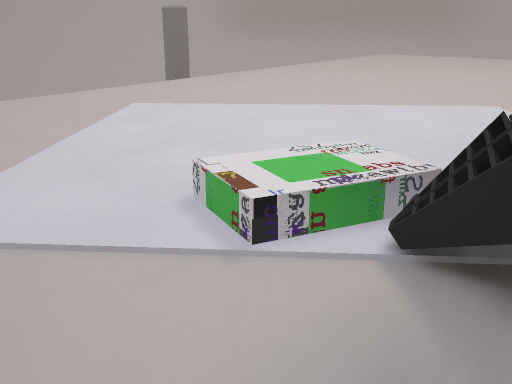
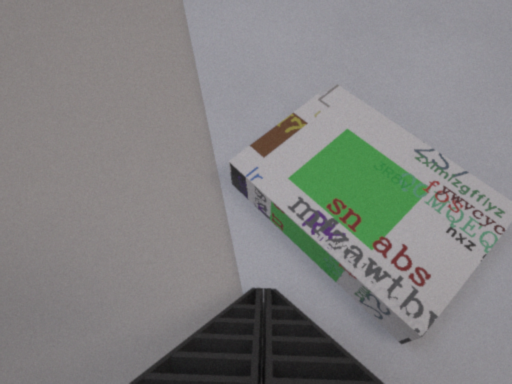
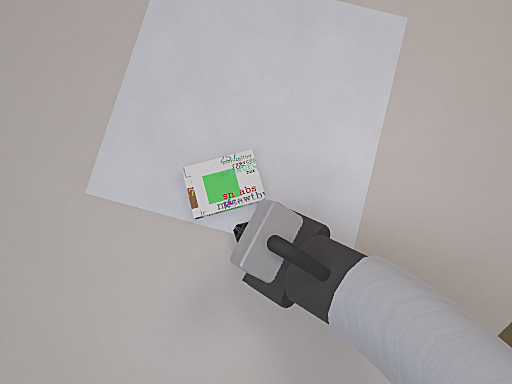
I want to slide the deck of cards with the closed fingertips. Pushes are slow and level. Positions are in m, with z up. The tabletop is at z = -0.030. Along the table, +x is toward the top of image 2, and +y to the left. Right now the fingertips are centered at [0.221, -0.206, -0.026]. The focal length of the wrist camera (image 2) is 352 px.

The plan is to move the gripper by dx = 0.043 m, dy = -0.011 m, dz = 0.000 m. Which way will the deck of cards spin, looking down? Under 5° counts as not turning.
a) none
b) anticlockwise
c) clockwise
c
